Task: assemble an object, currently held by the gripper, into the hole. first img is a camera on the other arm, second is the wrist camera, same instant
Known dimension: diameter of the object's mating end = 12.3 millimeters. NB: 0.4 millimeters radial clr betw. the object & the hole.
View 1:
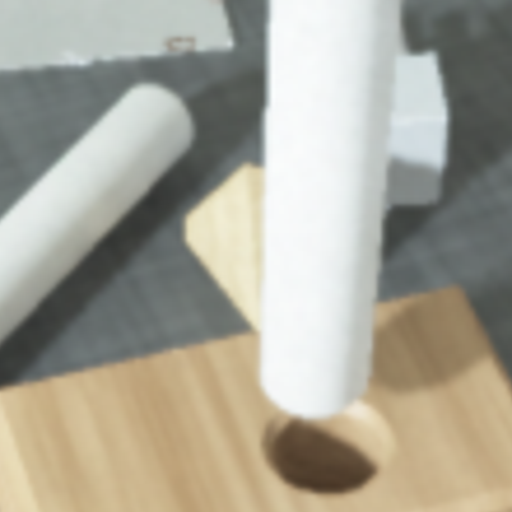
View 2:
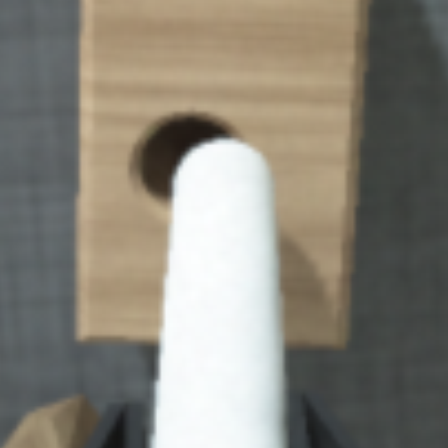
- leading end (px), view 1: (315, 380)
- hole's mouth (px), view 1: (328, 444)
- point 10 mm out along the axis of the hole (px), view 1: (331, 384)
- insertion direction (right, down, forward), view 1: [-0.02, 0.58, 0.82]
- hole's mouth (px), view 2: (190, 169)
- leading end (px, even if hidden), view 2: (224, 186)
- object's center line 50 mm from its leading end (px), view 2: (222, 359)
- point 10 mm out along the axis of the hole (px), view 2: (191, 197)
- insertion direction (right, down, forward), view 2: [-0.02, -0.35, 0.94]
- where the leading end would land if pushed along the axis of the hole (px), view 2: (223, 167)
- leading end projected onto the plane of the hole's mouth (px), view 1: (313, 420)

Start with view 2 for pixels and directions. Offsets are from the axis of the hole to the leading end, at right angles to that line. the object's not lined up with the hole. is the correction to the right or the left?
to the left

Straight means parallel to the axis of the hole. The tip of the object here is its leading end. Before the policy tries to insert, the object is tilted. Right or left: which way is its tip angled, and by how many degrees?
Right, 2 degrees

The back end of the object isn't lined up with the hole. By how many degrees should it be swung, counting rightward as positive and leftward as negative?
+2°
